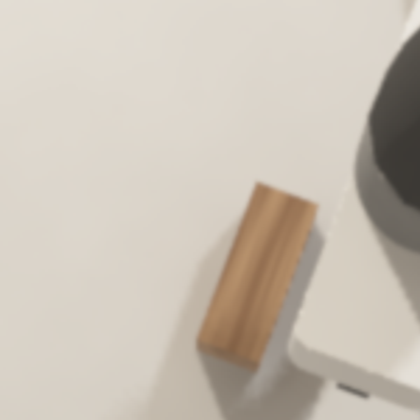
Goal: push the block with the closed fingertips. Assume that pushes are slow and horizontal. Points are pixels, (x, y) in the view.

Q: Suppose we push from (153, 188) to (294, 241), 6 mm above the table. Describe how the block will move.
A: It slides, and turns clockwise by about 40° (seen from above).
